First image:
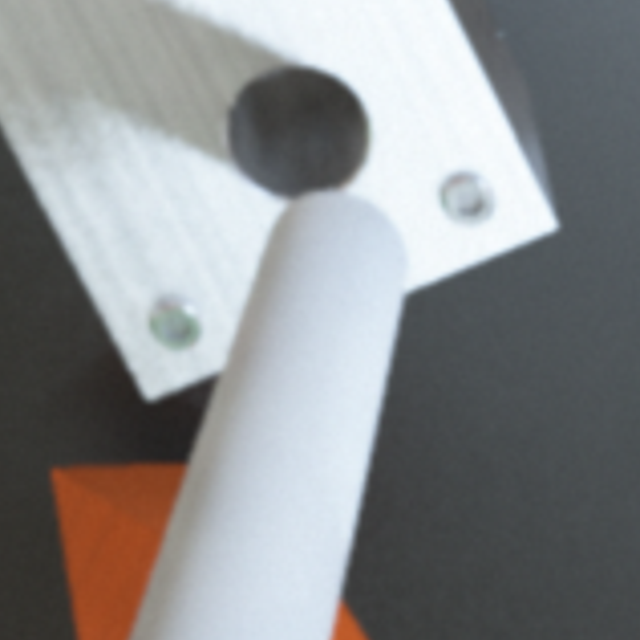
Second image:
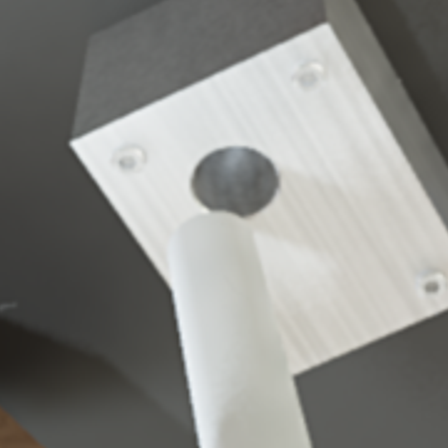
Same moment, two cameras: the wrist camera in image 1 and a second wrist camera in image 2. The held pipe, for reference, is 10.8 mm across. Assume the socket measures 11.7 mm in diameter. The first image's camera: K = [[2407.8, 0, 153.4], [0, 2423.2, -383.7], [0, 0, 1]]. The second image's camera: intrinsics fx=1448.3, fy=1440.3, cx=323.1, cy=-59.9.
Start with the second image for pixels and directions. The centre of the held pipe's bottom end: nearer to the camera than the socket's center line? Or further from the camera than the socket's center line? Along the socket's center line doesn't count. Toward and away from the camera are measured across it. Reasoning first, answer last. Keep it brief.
The second image: tip at [211, 247], socket at [235, 184]
The first image: tip at [336, 257], socket at [298, 135]
Let g be the gap along the axis, d the offset away from the second image's camera, and s the offset to the right in the second image
s ≈ -3.1 mm
In the second image it looks 7.7 mm out along the axis: 0.57 g + 0.82 d + 0.01 s = 7.7
In the first image it looks 8.9 mm out along the axis: 0.41 g - 0.91 d - 0.03 s = 8.9
Solving: g = 16.7 mm, d = -2.2 mm
=> Nearer

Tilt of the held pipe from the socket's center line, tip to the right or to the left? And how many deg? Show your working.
Tip at [211, 247]
30 mm back along its center line: [249, 419]
If it were straight, that would be at [209, 423]
The difference has a component of 40.4 px to the right
At about 9.62 px/mm, that's 40.4 / 9.62 = 4.2 mm
Its back end leans asin(4.2 / 30) = 8° that way, so its tip points to the left
=> Left, 8°

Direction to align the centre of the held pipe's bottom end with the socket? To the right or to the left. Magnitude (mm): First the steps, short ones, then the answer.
Tip at [211, 247], socket at [235, 184]
Gap along the axis ≈ 16.7 mm
Pushed straight in, it lands at [212, 171]
Its miss has a component of 22.9 px to the left
Scale that way ≈ 7.5 px/mm
Offset = 22.9 / 7.5 = 3.1 mm
=> Right, 3.1 mm
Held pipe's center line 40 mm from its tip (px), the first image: [250, 571]
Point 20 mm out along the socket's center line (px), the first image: [297, 250]
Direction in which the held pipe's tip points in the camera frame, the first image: [0.20, -0.21, 0.96]
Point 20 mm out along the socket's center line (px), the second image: [236, 278]
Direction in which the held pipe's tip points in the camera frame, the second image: [-0.20, -0.41, 0.89]
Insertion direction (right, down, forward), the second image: [-0.06, -0.42, 0.91]
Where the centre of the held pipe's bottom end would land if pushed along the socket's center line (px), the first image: [334, 161]

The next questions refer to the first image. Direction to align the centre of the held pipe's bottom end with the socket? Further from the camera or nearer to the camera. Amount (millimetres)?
Nearer, 2.3 mm

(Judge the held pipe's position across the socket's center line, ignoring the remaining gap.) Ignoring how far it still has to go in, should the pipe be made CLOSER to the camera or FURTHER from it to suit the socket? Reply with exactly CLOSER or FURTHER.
CLOSER
